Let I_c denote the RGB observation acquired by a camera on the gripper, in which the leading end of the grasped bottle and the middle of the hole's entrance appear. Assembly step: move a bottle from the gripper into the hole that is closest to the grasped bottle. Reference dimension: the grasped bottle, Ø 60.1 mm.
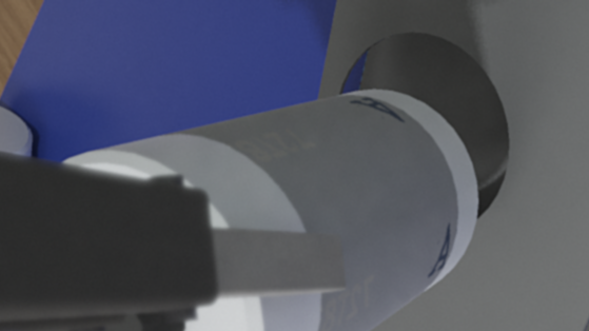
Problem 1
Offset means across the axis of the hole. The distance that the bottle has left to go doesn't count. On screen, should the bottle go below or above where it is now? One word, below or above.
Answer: above
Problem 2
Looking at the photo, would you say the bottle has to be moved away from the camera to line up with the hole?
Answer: Yes
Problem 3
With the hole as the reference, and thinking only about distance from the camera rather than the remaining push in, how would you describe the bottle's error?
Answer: Closer to the camera than the target
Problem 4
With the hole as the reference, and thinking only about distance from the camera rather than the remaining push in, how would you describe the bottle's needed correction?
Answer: Further from the camera
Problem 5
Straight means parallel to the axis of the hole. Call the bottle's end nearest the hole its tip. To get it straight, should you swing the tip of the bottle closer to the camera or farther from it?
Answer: closer
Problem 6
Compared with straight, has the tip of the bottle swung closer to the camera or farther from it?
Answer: farther
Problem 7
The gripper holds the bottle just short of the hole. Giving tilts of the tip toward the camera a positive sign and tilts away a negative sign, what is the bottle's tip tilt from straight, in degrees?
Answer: -12°
